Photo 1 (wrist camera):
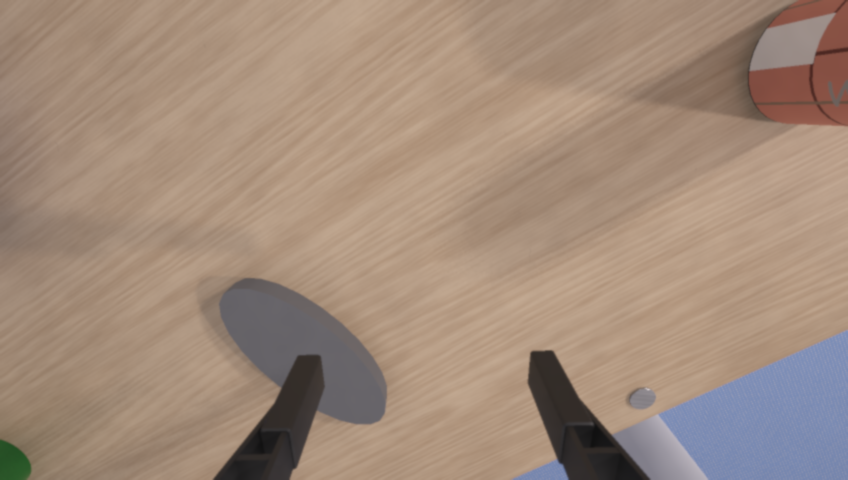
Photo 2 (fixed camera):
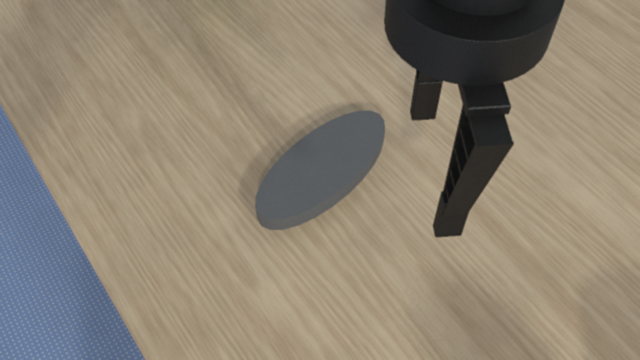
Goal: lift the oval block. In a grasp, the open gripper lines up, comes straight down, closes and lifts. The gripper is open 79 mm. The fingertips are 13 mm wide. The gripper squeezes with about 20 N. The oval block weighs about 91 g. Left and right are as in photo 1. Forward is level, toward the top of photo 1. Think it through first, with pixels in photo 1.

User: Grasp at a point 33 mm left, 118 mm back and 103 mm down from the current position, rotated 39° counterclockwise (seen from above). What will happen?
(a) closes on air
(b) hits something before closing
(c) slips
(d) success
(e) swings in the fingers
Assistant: Open fingertips: [340, 438] and [419, 384]
Their height above the table: 6 mm
Way in: clear.
The fingers overlap it by 10 mm from their tips.
They meet a corner or a slope.
That's too steep for friction to hold.
Answer: c
